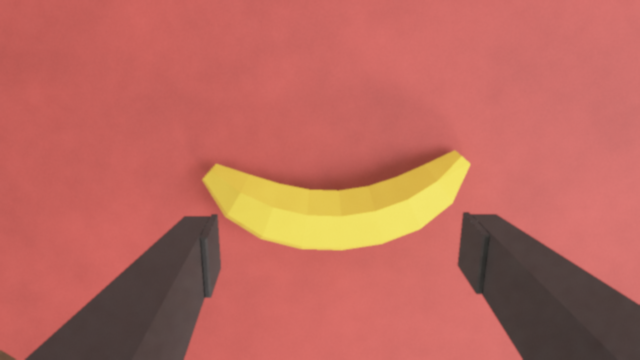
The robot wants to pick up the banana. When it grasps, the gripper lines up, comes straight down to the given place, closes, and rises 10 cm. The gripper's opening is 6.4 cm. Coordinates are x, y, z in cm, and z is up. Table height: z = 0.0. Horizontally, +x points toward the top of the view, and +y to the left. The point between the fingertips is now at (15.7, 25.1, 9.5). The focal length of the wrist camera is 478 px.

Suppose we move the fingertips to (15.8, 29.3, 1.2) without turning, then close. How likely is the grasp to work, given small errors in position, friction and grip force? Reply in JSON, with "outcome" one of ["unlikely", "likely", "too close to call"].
{"outcome": "unlikely"}

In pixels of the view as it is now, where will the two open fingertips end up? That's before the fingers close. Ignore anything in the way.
(153, 157) and (303, 156)
